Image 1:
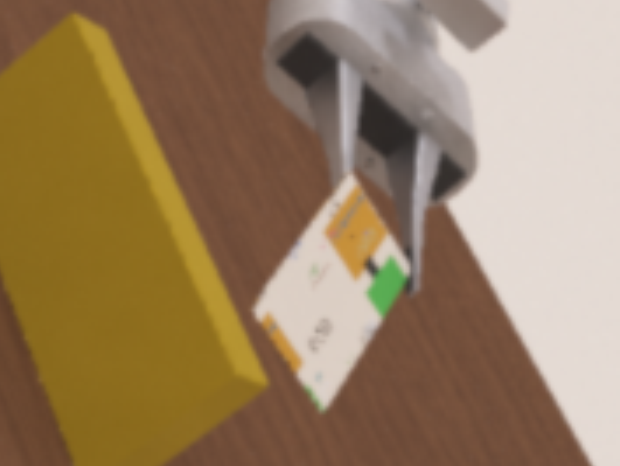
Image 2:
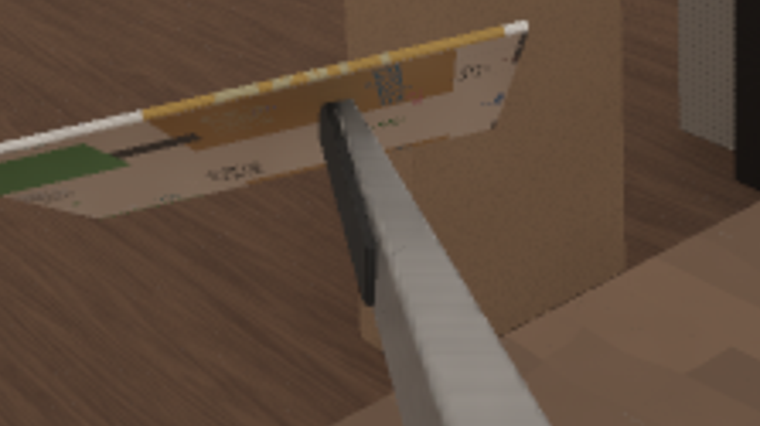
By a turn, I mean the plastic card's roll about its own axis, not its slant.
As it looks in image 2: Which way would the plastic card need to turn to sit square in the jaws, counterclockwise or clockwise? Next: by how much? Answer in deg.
clockwise, 12 degrees
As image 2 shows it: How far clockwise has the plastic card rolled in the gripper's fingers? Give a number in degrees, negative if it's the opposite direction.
-12
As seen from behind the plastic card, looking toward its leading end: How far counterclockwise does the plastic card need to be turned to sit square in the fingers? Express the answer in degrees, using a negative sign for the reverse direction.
-12
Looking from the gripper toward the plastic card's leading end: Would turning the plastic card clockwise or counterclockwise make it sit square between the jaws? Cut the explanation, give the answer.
clockwise
